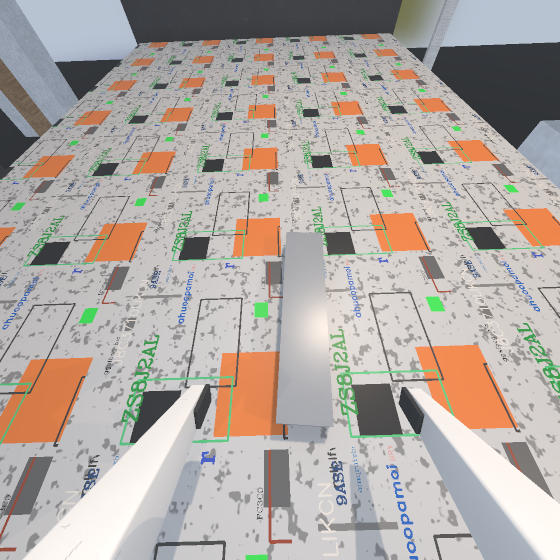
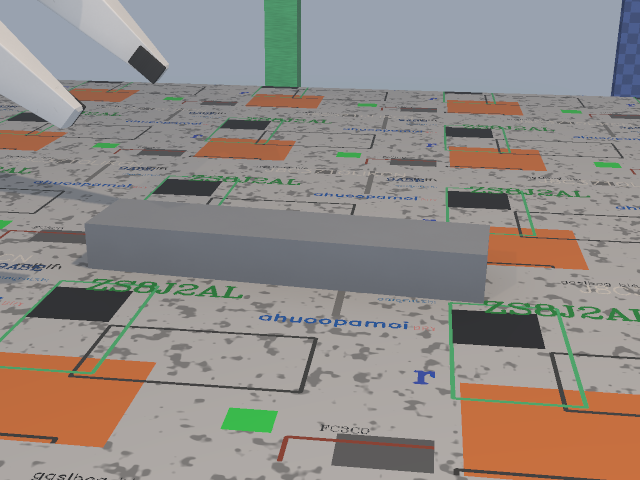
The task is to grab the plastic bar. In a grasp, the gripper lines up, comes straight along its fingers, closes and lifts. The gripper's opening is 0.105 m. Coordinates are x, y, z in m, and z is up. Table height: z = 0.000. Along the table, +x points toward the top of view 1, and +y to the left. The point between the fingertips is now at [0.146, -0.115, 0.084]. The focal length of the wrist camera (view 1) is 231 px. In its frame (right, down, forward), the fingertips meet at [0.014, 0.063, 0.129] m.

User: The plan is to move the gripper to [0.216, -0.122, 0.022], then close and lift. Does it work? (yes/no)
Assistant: yes

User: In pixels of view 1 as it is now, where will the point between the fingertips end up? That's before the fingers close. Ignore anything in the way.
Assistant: [303, 319]

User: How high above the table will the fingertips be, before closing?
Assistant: 0.022 m

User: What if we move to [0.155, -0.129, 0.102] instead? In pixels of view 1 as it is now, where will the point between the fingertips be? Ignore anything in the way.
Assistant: [334, 368]

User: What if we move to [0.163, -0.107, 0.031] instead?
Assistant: [288, 378]

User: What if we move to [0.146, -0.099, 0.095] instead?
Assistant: [274, 391]

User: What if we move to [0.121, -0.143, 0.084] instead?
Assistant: [363, 448]

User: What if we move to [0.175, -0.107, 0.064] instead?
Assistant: [289, 350]

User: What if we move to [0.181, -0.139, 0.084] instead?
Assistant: [338, 331]

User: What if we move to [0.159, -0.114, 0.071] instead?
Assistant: [300, 372]
